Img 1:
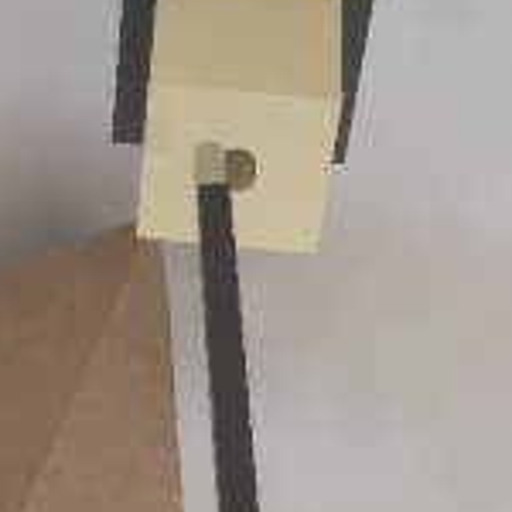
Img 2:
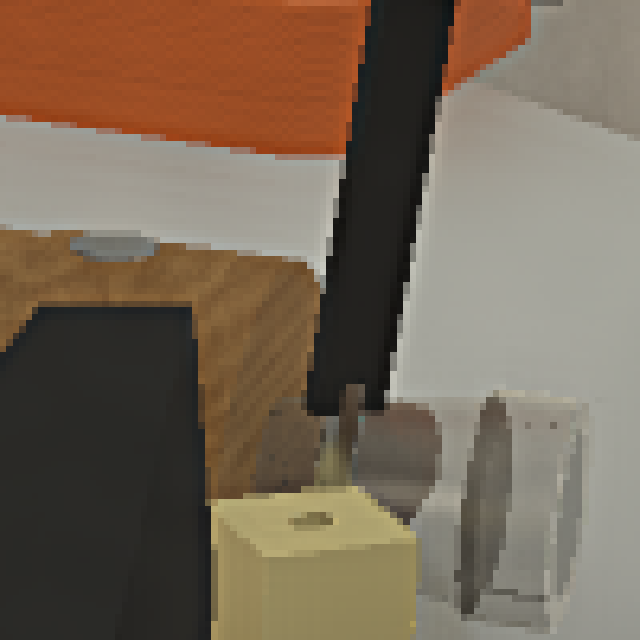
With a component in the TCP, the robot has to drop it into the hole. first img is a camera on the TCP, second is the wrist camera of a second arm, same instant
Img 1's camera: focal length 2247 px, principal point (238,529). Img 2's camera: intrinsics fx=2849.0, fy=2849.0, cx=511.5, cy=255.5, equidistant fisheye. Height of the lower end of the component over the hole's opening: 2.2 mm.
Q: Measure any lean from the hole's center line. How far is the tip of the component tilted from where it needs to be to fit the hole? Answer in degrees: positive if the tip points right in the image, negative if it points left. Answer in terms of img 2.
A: -6°
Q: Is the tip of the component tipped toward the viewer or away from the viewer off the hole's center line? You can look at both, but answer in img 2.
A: Away
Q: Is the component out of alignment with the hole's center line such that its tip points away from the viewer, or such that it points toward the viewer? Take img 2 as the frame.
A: Away
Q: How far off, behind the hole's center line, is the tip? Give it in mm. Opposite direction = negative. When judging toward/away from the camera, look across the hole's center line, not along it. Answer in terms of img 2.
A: 3.0
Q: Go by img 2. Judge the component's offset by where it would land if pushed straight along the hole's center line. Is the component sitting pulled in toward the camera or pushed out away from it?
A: Pushed out away from the camera, 3.0 mm.
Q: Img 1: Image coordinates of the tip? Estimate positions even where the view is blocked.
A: (209,160)
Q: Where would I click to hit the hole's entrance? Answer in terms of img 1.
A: (236,171)
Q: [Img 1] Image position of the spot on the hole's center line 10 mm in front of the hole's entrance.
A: (232,270)
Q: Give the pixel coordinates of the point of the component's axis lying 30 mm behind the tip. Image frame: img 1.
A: (233,466)
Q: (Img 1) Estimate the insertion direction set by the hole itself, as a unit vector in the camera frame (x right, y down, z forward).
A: [0.03, -0.77, 0.64]
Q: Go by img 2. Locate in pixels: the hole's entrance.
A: (311,520)
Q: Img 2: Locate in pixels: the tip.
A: (331,485)
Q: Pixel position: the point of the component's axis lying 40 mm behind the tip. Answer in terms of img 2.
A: (407,41)
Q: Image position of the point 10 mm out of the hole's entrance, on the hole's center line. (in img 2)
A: (317,410)
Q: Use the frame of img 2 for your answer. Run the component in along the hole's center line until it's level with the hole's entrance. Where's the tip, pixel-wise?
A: (330,508)
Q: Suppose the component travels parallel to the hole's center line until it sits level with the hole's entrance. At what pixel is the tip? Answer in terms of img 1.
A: (210,139)
